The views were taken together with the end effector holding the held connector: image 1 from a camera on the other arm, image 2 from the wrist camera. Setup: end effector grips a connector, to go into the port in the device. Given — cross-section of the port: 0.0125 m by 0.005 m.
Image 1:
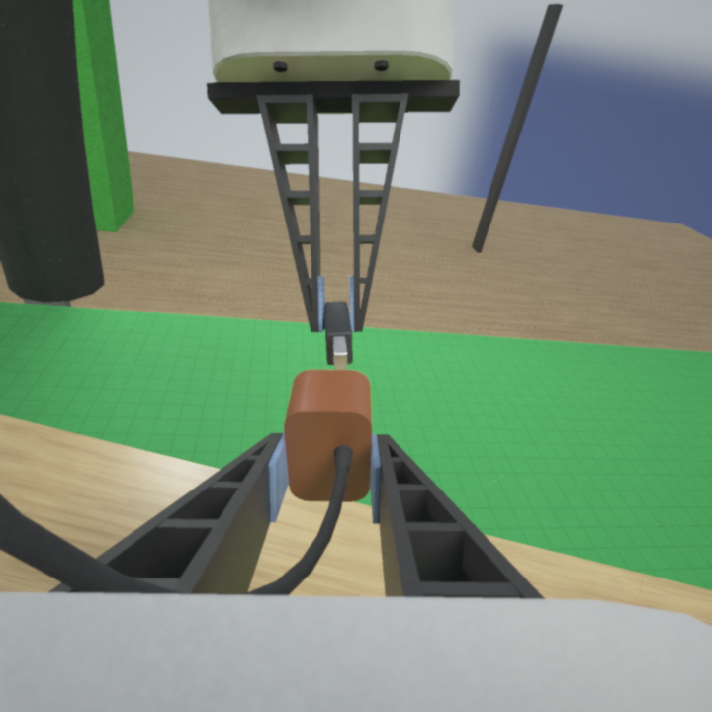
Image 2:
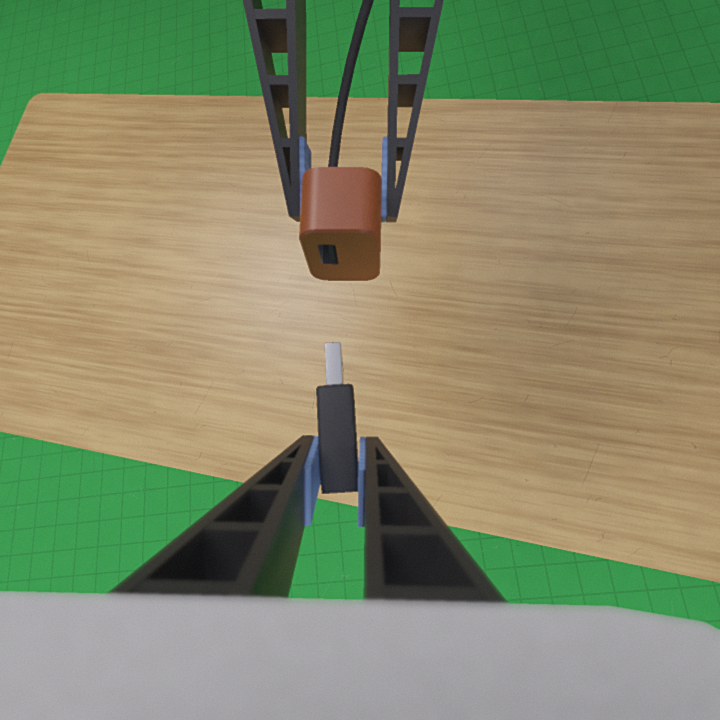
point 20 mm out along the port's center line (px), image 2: [325, 320]

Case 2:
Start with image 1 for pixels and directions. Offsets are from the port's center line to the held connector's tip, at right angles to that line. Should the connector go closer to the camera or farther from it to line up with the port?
Closer

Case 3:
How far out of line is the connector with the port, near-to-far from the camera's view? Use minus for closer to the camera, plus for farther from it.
+4 mm

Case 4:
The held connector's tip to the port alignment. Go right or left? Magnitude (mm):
right, 2 mm

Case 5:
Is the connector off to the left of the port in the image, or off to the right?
It's off to the left.
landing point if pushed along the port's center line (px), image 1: [338, 417]

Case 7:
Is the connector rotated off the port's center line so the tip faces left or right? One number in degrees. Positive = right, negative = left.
+5

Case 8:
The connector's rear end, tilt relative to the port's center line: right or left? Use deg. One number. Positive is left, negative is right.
+5
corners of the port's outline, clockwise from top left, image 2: [317, 244], [335, 244], [338, 264], [322, 264]

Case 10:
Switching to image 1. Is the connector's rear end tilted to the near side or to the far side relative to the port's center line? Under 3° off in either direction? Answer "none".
none
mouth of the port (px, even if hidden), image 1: [345, 406]
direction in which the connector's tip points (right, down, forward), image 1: [0.08, 0.54, -0.84]
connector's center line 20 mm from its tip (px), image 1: [338, 339]
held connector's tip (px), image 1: [341, 368]
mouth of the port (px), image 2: [328, 254]
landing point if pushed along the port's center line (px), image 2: [336, 261]
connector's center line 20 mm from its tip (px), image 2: [337, 417]
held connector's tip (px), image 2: [333, 347]
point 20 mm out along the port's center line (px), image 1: [346, 368]

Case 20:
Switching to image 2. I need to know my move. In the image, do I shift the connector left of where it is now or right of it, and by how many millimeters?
Left of it, 3 mm

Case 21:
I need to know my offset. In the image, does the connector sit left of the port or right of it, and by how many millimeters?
Right of it, 3 mm
